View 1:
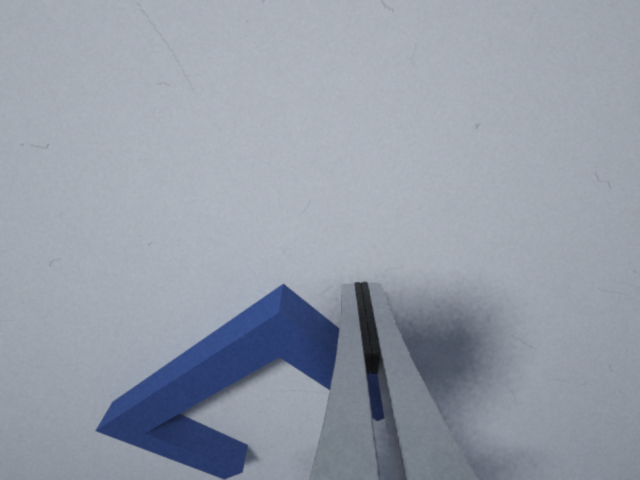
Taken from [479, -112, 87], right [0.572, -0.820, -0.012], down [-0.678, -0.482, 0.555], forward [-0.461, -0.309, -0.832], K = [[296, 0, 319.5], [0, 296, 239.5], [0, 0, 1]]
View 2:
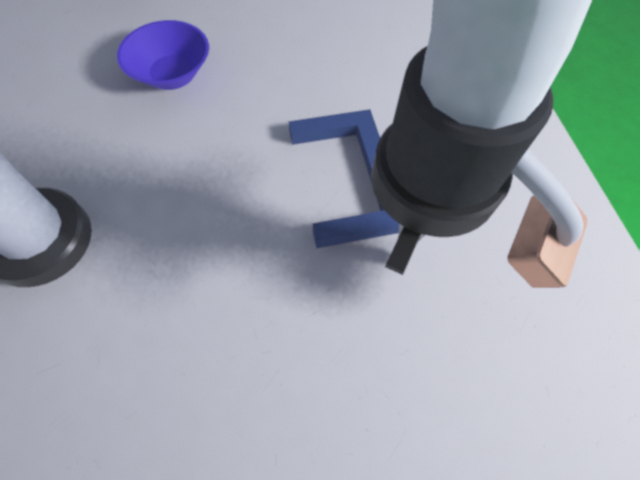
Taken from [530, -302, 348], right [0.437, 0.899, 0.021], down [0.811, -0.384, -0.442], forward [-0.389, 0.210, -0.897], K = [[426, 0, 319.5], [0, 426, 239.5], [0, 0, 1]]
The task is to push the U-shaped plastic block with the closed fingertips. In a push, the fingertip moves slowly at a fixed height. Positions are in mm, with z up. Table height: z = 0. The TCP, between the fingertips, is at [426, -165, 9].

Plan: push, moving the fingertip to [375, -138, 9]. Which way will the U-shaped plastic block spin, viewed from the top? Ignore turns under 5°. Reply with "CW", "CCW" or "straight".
CCW

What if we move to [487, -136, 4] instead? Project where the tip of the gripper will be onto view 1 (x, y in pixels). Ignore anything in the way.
[423, 80]

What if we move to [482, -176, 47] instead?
[634, 276]

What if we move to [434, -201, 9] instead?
[447, 318]
